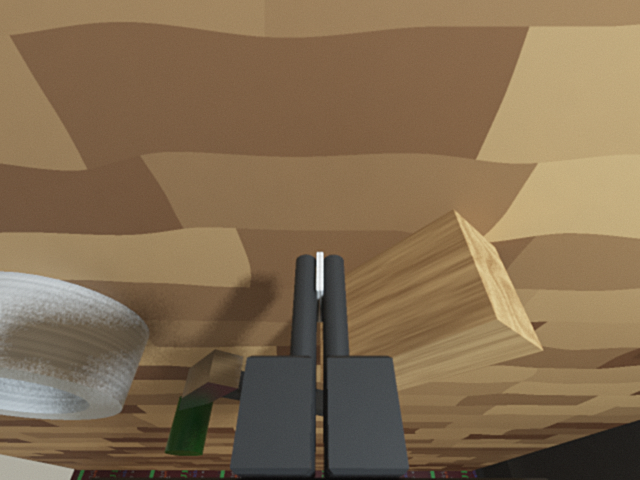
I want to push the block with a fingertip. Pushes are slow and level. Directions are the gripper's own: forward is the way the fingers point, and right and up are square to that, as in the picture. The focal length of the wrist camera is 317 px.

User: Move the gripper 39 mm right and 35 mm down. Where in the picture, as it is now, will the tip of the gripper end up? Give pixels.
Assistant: [404, 315]

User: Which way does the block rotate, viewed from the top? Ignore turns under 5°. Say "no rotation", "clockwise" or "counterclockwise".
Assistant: no rotation

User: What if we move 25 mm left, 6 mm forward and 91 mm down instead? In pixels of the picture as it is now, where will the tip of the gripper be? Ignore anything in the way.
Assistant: [278, 350]

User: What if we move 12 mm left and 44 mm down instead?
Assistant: [295, 324]

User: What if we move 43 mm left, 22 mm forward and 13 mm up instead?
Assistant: [209, 204]
